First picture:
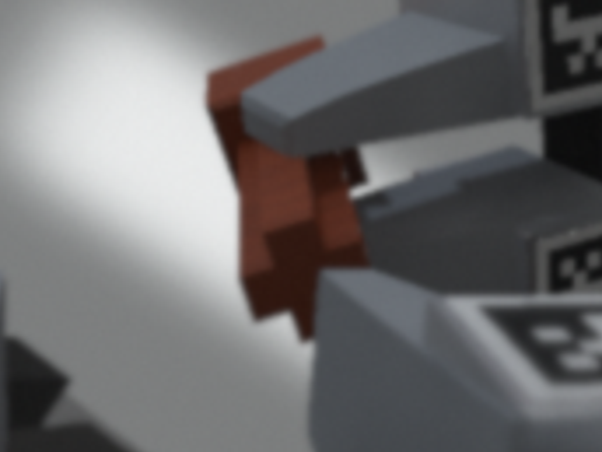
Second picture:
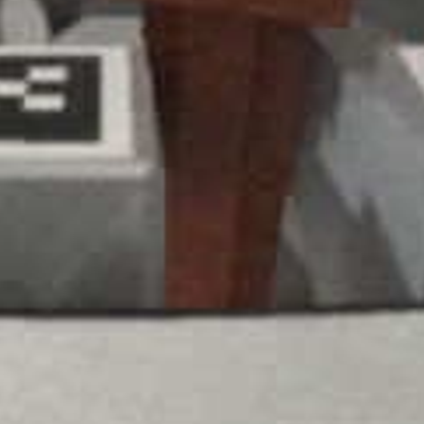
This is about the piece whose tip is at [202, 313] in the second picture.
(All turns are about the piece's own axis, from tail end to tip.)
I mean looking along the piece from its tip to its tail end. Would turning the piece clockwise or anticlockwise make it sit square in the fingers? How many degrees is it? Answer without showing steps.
12° clockwise

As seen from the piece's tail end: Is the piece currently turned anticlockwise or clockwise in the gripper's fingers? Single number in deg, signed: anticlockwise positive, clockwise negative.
-12

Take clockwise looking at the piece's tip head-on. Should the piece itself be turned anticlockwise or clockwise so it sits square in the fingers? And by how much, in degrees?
12° clockwise

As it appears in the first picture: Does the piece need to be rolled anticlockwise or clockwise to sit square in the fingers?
Clockwise
